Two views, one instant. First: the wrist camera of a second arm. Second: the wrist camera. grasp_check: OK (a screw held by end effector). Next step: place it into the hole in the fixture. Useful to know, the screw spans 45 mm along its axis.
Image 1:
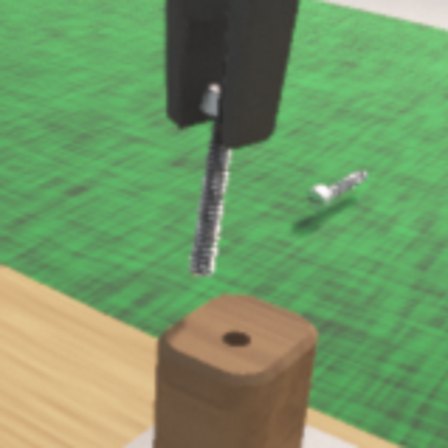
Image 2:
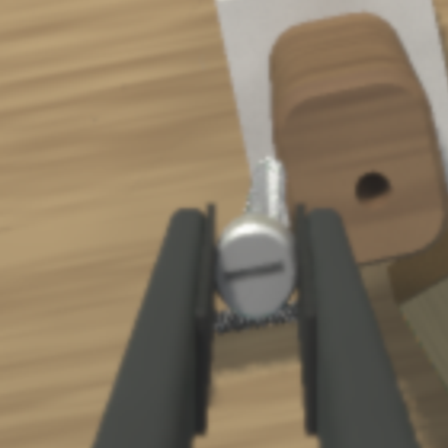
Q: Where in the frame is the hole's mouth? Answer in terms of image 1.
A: [236, 339]
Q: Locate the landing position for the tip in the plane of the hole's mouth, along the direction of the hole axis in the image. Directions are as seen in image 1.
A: [198, 297]
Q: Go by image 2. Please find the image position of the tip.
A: [269, 175]
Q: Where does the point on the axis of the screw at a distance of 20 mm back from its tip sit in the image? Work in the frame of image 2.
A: [264, 211]
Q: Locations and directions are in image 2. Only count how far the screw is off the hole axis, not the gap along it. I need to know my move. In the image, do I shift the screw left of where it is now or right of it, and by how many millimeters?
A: Right of it, 18 mm
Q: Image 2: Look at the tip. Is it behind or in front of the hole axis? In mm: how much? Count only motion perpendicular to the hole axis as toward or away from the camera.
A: 9 mm in front
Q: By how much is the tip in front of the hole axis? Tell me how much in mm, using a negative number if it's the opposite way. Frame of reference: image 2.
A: 9
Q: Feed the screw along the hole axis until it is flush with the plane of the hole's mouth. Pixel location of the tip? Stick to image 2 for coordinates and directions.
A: [269, 157]
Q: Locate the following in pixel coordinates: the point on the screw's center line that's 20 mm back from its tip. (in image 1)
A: [212, 193]
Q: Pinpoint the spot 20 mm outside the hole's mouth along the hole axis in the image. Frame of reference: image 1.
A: [243, 262]
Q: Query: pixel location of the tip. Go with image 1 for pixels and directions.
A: [200, 272]
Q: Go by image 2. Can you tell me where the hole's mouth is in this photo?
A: [373, 190]
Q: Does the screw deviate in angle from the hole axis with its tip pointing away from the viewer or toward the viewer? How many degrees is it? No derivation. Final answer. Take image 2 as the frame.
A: 10 degrees away
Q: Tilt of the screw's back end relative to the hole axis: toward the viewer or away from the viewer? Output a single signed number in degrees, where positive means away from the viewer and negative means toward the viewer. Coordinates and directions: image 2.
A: -10
